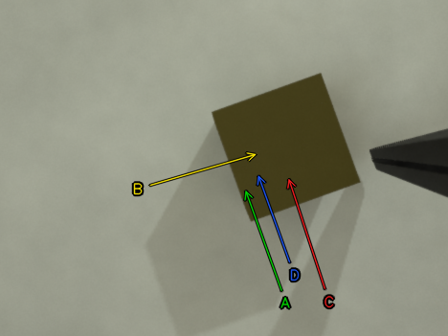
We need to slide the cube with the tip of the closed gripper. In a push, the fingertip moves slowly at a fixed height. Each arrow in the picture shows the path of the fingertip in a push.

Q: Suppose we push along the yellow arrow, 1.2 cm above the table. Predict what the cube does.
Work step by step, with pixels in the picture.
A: The push goes from (150, 185) to (255, 154).
In the picture, it goes mostly right.
The center of mass is at (278, 148).
The push's line passes through the center of mass.
Pushing right, through the center of mass, slides it with almost no turn.
Answer: It slides along with almost no turn.
